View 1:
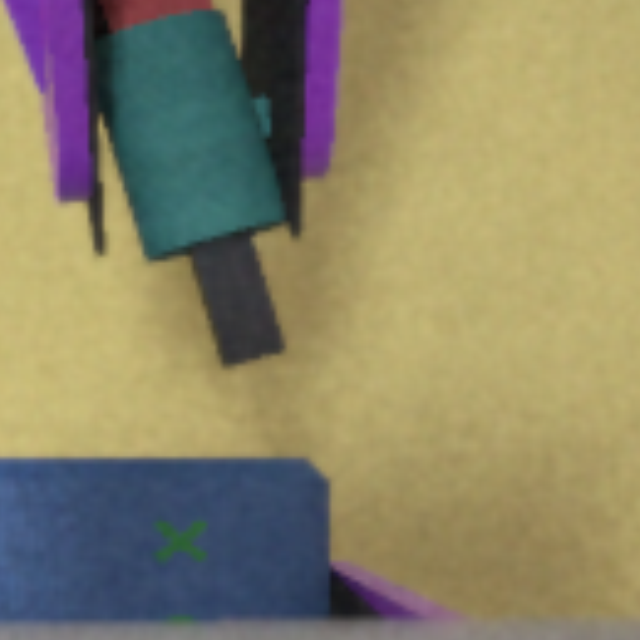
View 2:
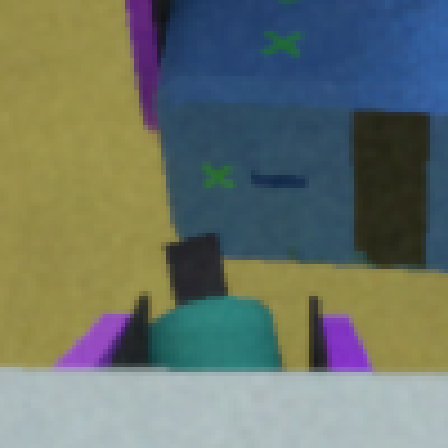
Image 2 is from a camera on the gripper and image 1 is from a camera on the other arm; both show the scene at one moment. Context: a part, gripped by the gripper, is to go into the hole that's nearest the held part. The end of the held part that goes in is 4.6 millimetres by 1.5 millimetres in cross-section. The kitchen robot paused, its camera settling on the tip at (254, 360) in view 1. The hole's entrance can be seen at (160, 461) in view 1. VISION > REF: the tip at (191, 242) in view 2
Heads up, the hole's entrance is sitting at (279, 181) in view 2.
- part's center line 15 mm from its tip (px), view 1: (193, 159)
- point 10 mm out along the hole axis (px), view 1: (159, 320)
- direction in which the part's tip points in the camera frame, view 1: [0.28, 0.96, -0.02]
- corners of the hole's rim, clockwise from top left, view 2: (251, 173), (307, 176), (308, 189), (252, 185)
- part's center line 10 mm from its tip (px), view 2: (209, 339)
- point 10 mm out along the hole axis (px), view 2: (266, 274)
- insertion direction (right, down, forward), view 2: [0.13, -0.80, 0.58]
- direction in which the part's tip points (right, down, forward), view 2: [-0.16, -0.79, 0.59]
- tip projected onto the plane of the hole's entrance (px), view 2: (202, 176)
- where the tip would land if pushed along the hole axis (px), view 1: (255, 461)
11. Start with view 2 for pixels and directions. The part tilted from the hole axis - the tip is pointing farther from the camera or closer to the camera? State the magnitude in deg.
2° farther
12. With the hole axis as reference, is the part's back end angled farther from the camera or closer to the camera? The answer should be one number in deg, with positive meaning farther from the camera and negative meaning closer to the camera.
-2
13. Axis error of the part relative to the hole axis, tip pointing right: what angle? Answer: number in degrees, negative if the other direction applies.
-16
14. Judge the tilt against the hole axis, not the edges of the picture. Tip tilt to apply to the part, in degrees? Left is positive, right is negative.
-16°
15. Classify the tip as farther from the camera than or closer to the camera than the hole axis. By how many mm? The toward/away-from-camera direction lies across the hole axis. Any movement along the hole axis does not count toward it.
1 mm farther
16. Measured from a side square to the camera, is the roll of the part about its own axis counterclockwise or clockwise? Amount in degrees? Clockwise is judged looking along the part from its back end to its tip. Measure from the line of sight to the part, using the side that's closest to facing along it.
Can't tell exactly from this view: somewhere between 17° clockwise and 16° counterclockwise. I'd look again from closer, or from another side.
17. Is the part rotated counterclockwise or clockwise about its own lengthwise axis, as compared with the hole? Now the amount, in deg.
Can't tell exactly from this view: probably between 12° clockwise and 21° counterclockwise. A closer look or another angle would help.
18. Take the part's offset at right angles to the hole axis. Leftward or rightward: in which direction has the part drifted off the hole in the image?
Leftward
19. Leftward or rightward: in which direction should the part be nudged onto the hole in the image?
Rightward
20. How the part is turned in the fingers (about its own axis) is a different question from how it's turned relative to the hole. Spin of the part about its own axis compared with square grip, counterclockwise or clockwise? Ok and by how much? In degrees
Unclear from this view: probably between 7° clockwise and 27° counterclockwise. A closer look or another angle would help.
